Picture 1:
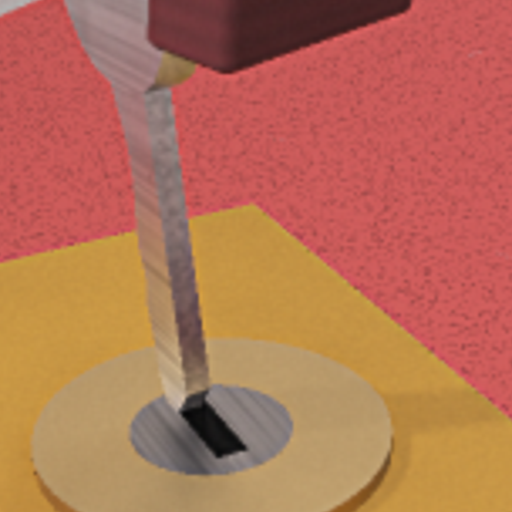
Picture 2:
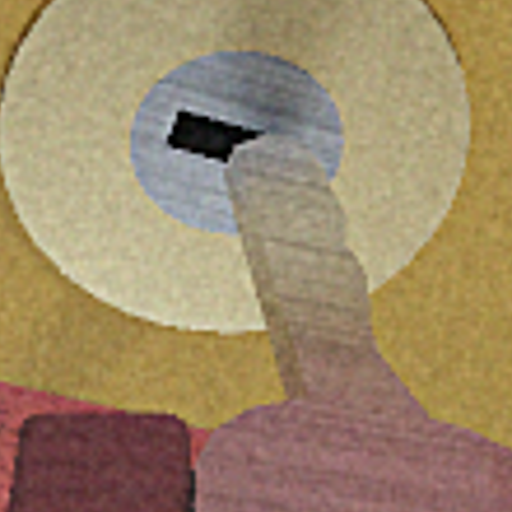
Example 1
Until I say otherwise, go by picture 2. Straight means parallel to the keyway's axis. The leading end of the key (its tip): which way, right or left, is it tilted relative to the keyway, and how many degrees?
Left, 6°

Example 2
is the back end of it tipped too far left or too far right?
right

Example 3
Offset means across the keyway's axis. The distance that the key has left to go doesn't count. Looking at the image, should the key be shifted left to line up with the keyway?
Yes

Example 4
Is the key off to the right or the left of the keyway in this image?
The right

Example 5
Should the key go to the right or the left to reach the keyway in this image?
The left
